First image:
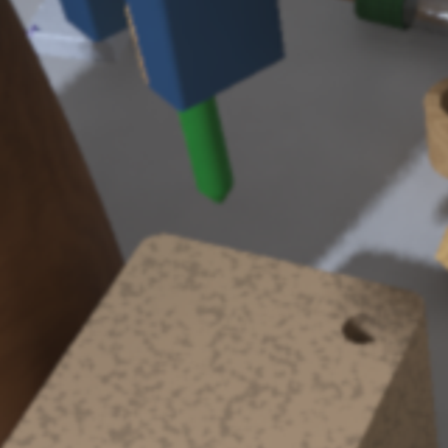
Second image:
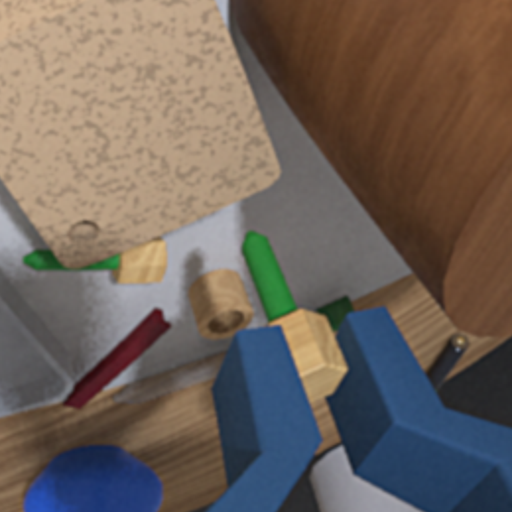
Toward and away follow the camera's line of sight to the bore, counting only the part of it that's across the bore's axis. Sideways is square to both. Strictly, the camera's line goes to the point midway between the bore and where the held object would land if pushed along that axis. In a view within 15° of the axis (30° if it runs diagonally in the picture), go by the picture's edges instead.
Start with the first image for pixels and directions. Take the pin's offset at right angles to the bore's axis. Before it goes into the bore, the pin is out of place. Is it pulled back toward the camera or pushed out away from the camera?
Pushed out
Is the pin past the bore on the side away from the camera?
Yes
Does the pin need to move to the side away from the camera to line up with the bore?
No
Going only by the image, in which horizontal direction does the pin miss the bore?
Leftward
